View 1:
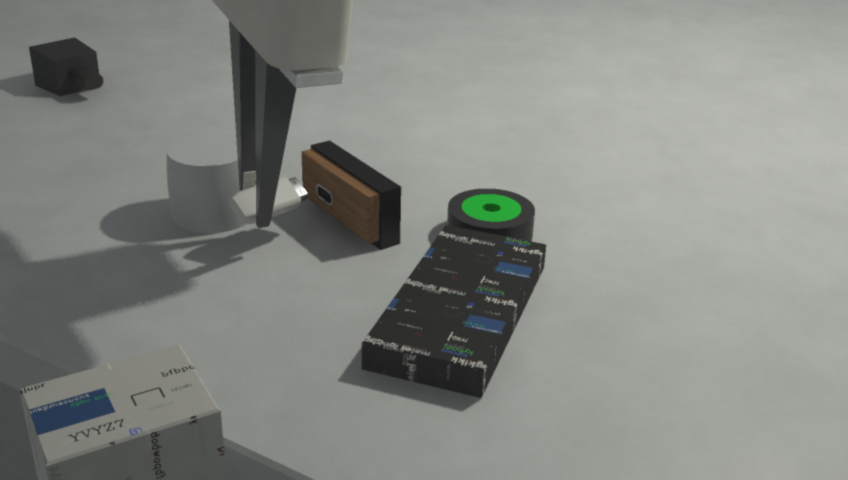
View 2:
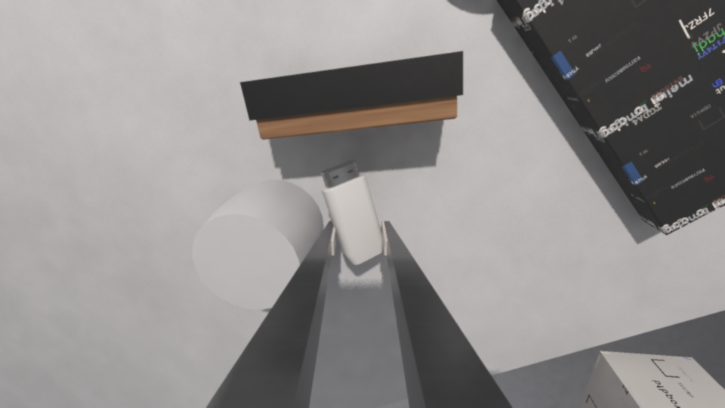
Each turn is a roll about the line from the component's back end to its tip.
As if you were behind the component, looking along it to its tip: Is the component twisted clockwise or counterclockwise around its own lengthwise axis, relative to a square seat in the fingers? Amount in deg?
clockwise, 26°

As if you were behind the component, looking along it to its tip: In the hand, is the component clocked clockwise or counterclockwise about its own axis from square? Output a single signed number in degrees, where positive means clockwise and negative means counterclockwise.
26

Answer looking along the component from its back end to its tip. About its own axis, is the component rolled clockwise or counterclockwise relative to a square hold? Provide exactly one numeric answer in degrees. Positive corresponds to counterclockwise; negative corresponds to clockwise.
-26
